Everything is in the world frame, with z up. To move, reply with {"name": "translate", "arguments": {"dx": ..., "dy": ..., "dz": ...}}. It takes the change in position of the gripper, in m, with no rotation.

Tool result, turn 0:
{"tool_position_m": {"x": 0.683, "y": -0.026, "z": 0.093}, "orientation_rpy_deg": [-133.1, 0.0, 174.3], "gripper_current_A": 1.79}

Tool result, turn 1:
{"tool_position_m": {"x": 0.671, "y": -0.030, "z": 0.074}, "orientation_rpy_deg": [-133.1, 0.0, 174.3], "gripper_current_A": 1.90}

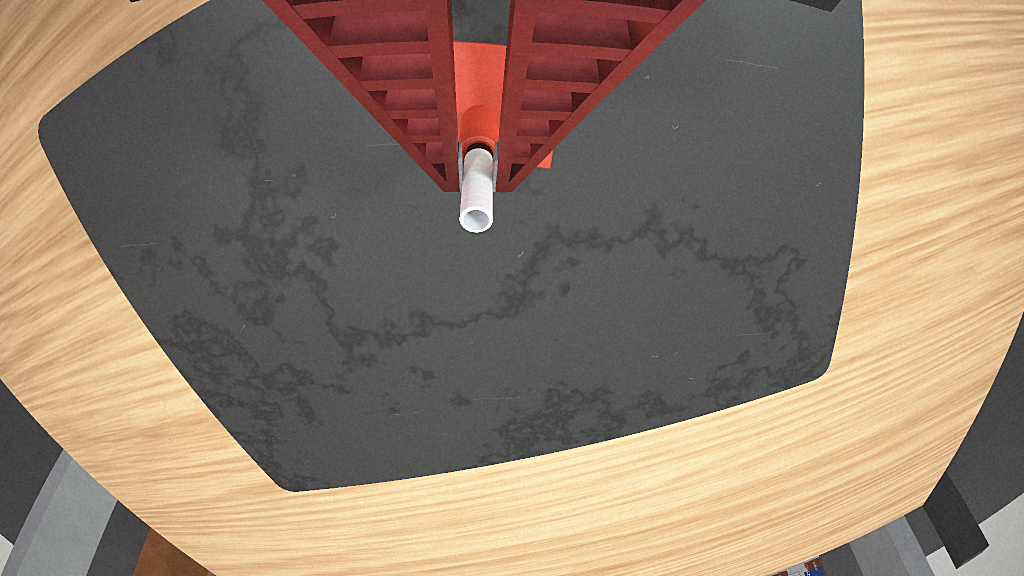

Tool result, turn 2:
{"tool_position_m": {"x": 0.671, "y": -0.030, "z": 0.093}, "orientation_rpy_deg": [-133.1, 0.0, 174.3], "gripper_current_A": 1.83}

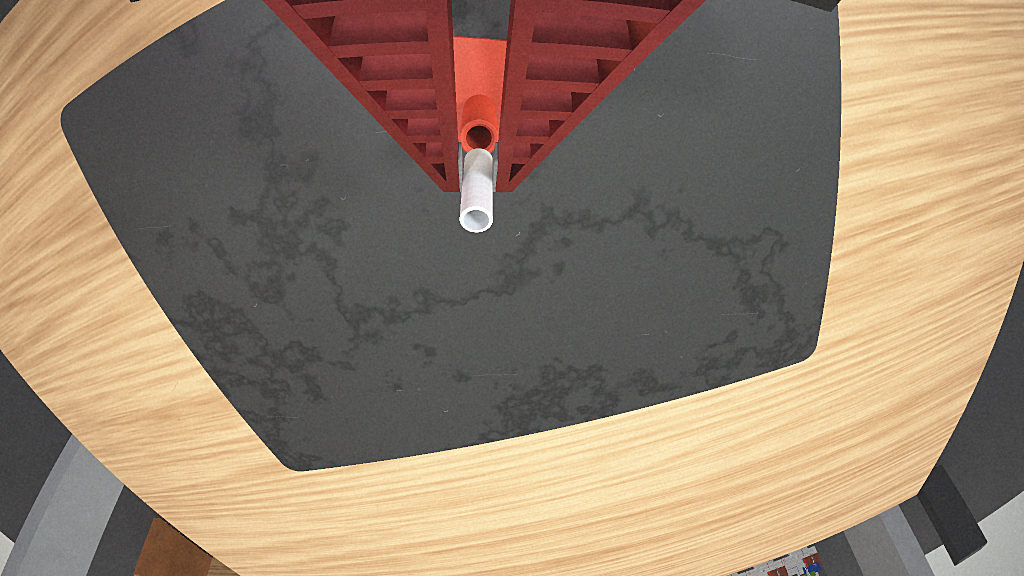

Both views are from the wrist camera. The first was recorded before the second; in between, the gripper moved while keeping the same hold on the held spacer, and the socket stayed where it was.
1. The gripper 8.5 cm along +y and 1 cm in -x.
{"name": "translate", "arguments": {"dx": -0.010, "dy": 0.085, "dz": 0.000}}

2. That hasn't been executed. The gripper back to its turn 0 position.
{"name": "translate", "arguments": {"dx": 0.012, "dy": 0.004, "dz": 0.000}}
